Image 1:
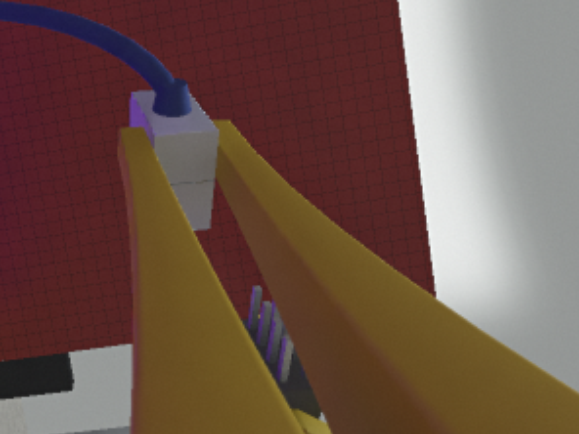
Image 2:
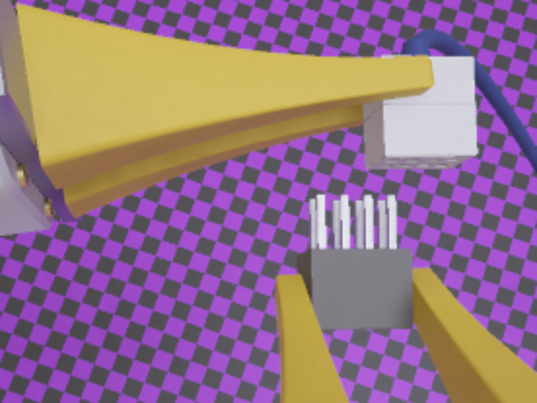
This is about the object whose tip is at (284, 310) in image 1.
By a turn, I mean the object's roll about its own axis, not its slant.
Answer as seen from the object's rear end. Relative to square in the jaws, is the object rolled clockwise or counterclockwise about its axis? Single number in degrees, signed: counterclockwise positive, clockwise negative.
-5

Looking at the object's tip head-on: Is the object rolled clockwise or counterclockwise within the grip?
Counterclockwise

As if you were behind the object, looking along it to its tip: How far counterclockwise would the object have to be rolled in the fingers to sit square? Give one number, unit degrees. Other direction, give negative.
5
